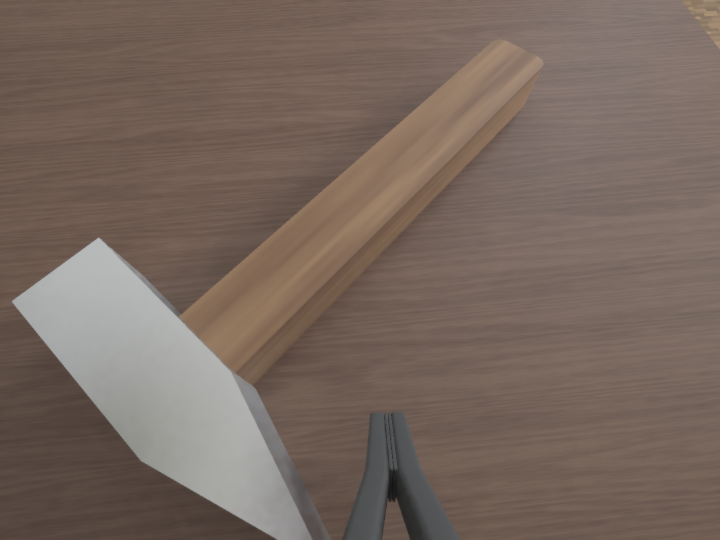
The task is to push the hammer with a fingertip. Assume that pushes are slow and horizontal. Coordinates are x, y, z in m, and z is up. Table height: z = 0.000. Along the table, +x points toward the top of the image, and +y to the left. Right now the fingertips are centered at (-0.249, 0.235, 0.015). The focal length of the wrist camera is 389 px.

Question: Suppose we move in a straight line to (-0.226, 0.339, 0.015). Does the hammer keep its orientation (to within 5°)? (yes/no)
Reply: no

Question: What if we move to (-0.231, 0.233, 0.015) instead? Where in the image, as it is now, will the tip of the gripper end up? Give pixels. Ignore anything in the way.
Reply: (389, 369)

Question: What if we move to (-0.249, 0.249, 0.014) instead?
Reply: (339, 427)
